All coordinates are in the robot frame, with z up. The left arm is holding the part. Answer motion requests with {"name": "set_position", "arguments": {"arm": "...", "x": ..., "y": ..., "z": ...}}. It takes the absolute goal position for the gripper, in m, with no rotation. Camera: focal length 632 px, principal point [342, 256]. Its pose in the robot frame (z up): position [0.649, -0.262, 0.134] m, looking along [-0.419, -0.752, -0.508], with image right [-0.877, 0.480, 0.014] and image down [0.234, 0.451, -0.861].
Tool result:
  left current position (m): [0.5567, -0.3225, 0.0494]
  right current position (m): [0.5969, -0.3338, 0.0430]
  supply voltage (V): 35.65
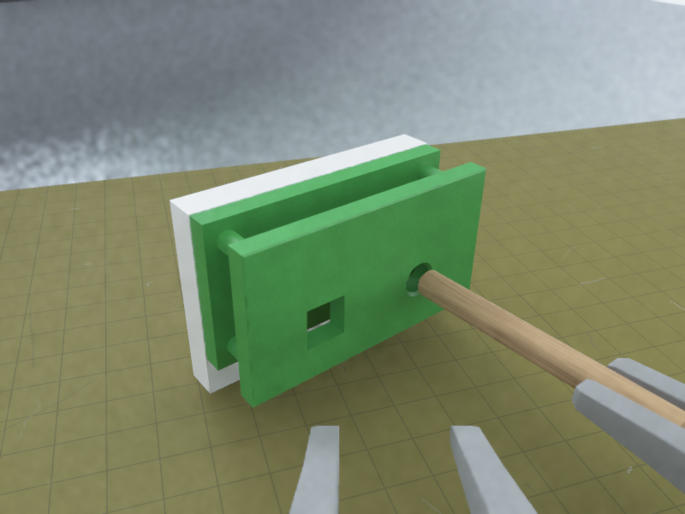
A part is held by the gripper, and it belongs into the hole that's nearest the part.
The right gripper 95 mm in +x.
{"name": "set_position", "arguments": {"arm": "right", "x": 0.6919, "y": -0.3338, "z": 0.0430}}
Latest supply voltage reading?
35.65 V
